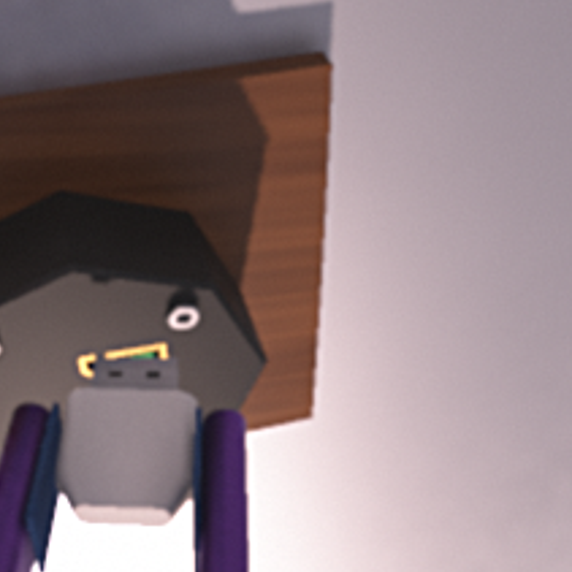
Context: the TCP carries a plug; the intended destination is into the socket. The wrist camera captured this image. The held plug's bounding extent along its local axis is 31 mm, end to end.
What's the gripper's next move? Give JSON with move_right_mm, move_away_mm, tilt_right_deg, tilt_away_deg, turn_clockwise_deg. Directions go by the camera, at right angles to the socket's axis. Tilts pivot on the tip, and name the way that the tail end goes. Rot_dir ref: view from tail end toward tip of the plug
{"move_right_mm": -2.2, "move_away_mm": 8.5, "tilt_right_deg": 14, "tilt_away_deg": 1, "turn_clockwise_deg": -1}
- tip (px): (137, 364)
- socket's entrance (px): (123, 362)
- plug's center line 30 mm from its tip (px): (122, 511)
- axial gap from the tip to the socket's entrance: 8.5 mm
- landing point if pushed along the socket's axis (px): (129, 329)
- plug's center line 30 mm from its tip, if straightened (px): (171, 507)
